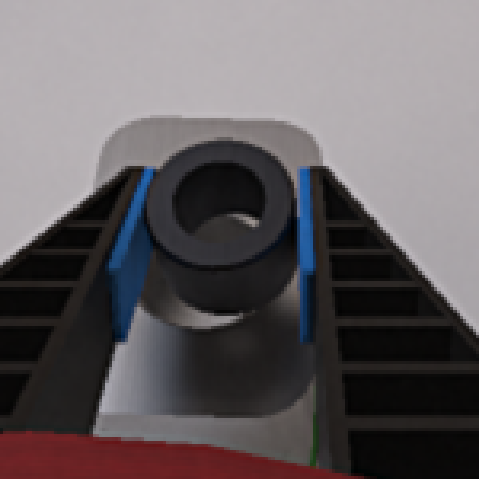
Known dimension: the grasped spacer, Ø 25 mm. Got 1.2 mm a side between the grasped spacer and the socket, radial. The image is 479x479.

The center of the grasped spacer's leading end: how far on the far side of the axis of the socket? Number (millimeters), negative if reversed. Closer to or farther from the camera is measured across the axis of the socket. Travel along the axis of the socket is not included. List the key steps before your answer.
Leading end at (230, 251), socket at (203, 262)
Gap along the axis ≈ 12.1 mm
Pushed straight in, it lands at (233, 290)
Its miss has a component of 31.2 px towards the camera
Scale that way ≈ 4.27 px/mm
Offset = 31.2 / 4.27 = 7.3 mm
=> -7.3
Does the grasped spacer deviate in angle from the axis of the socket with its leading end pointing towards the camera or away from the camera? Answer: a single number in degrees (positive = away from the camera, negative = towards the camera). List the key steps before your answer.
If it were straight, the grasped spacer would be seen about 37° from end-on
It's seen about 28° from end-on
Its rear end leans 37 - 28 = 9° towards the camera, so its leading end points away from the camera
=> 9
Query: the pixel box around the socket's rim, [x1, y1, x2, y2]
[131, 208, 274, 322]
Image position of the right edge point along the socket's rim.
(274, 255)
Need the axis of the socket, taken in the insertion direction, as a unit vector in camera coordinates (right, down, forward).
[0.00, 0.65, 0.76]
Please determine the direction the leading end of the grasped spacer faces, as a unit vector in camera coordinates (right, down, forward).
[0.05, 0.51, 0.86]
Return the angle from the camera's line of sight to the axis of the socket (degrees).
37°
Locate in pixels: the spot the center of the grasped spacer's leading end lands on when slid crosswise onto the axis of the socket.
(198, 222)
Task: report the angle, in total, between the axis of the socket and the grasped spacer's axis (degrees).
10°
